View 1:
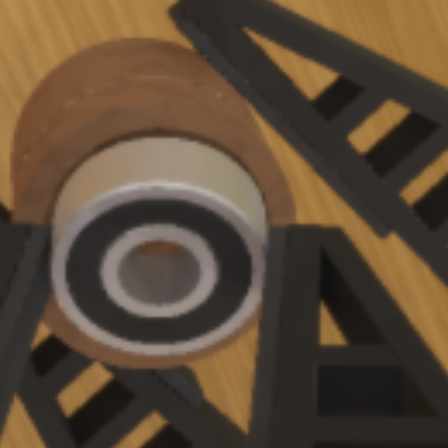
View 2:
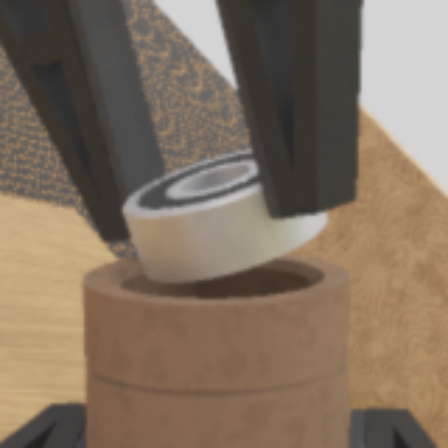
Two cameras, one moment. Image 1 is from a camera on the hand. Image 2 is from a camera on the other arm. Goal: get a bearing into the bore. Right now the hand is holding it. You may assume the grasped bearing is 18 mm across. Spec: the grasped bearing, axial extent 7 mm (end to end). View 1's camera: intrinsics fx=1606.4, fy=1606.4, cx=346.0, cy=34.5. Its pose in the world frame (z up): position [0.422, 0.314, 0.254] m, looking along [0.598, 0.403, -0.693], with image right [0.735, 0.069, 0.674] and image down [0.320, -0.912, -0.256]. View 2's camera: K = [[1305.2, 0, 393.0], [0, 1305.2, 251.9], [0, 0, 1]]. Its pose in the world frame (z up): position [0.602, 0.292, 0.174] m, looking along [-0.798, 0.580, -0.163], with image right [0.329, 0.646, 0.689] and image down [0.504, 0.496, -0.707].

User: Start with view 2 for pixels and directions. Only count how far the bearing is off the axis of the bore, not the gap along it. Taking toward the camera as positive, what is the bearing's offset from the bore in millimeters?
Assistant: -1.5 mm

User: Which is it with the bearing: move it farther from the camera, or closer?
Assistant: Move it closer to the camera, 1.5 mm.

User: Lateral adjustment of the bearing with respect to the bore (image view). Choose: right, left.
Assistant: Left

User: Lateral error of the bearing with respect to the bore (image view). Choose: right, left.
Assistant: Right

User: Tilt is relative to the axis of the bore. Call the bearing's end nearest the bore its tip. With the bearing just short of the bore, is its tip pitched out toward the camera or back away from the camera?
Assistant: Back away from the camera

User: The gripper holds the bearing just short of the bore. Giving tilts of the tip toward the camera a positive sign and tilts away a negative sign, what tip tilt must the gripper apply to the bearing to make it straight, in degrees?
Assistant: +6°

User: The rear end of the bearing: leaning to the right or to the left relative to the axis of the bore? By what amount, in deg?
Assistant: Left, 17°

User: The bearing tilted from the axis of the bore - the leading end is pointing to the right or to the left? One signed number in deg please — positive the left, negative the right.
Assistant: -17
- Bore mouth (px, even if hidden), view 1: (157, 238)
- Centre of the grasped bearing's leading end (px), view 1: (160, 225)
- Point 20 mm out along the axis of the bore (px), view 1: (182, 332)
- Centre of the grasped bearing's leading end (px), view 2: (235, 243)
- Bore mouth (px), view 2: (217, 275)
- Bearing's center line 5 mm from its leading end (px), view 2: (220, 194)
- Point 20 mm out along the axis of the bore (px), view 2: (216, 60)
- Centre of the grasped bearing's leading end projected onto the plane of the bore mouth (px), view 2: (235, 272)
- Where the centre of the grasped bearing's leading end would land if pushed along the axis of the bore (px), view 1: (157, 213)
